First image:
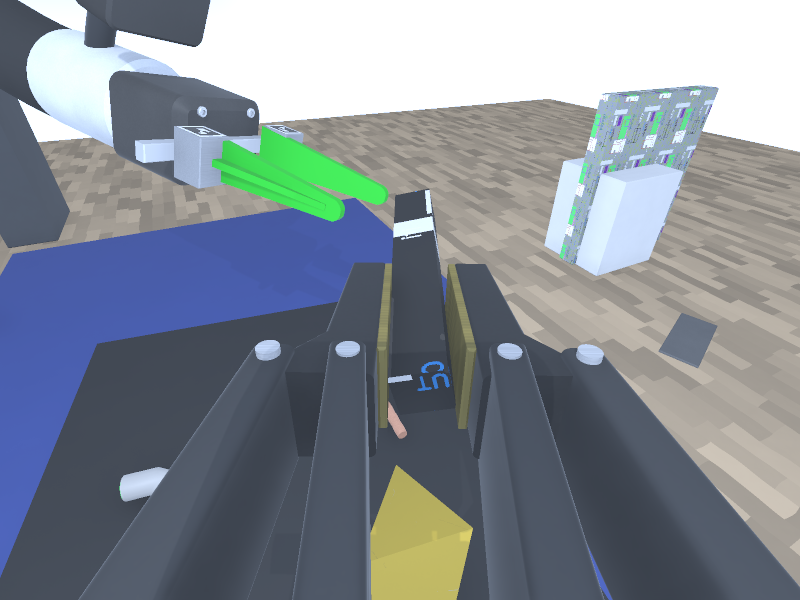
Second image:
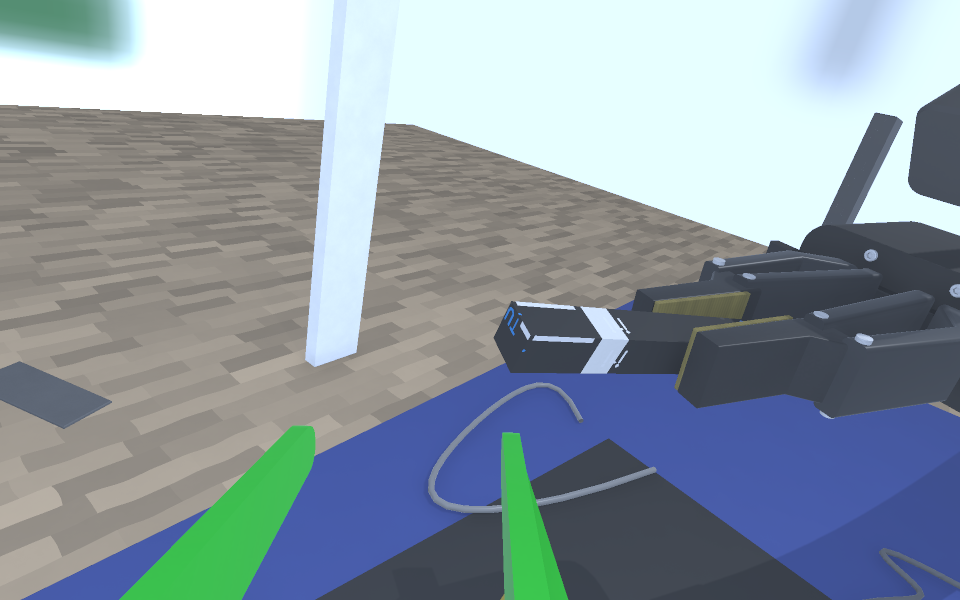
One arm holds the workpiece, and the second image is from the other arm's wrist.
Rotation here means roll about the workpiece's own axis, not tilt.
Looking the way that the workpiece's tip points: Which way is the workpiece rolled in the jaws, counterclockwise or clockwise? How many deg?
counterclockwise, 12.9 degrees
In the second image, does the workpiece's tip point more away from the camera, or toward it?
toward
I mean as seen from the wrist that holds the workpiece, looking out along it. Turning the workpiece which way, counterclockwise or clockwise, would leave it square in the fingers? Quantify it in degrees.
clockwise, 12.9 degrees
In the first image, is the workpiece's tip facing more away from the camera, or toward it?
away
